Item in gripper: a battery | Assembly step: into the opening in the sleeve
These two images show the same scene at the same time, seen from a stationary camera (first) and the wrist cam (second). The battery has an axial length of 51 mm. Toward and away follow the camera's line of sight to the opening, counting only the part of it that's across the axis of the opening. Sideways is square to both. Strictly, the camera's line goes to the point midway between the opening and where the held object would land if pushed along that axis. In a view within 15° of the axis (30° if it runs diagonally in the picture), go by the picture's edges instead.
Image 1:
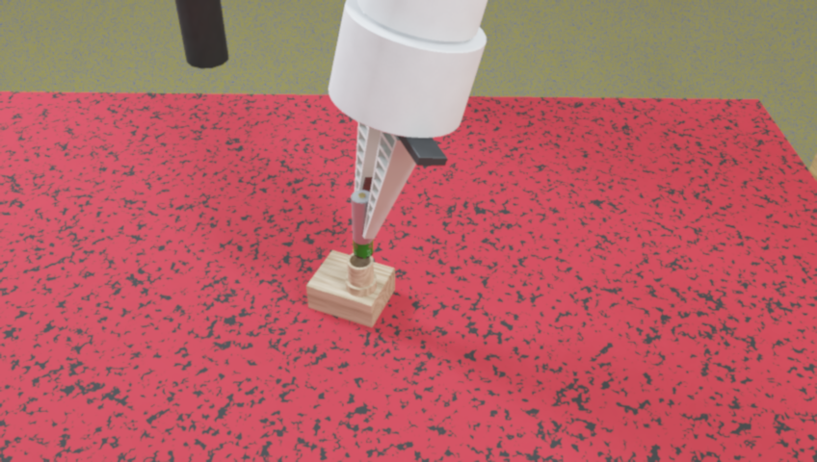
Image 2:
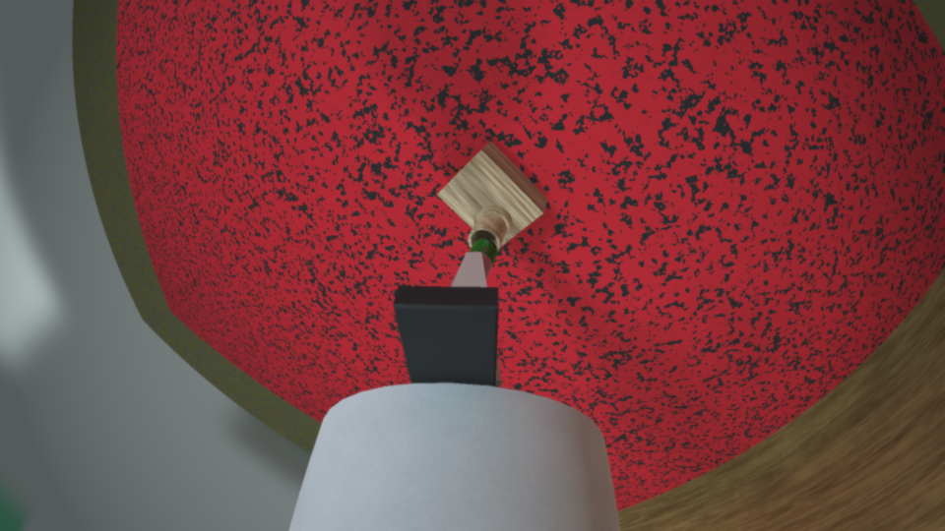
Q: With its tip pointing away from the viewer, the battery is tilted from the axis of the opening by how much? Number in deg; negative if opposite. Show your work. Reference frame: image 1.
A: Tip at [363, 252]
50 mm back along its center line: [361, 196]
If it were straight, that would be at [361, 196]
The difference has a component of 0.1 px toward the viewer
At about 0.93 px/mm, that's 0.1 / 0.93 = 0.1 mm
Its back end leans asin(0.1 / 50) = 0° that way
So: 0
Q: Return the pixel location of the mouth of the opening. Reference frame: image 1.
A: [360, 260]
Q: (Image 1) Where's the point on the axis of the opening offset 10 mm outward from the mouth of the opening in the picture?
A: [359, 249]
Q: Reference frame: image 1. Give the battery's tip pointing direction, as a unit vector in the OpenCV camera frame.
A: [-0.02, 0.76, 0.65]
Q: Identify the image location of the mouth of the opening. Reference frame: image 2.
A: [483, 242]
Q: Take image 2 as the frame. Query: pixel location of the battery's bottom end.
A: [485, 249]
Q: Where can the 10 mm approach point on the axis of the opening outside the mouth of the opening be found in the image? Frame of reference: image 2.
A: [479, 251]
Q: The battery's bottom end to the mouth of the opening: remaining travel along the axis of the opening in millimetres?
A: 7.1 mm
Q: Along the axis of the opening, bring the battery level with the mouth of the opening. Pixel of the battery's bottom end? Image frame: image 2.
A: [488, 243]
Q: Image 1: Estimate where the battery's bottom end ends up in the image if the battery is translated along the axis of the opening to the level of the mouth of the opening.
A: [363, 259]
